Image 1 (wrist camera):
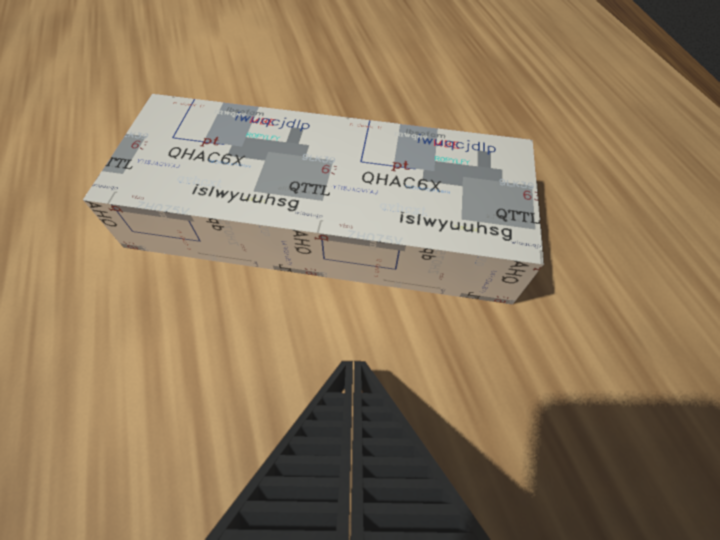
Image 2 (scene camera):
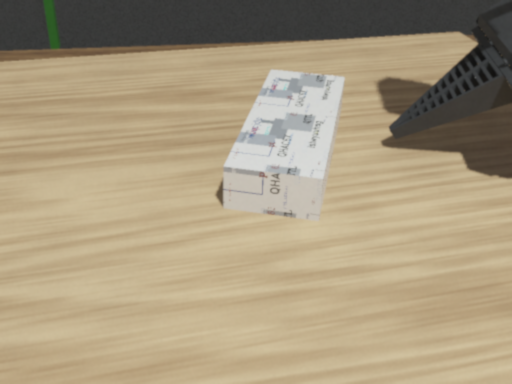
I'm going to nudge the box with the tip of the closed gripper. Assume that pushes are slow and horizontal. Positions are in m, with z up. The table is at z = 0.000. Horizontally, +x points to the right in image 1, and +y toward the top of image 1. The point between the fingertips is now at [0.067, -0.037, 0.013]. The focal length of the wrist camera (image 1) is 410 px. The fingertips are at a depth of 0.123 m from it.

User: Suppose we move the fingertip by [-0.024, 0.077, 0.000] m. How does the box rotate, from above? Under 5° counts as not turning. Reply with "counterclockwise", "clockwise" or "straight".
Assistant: clockwise
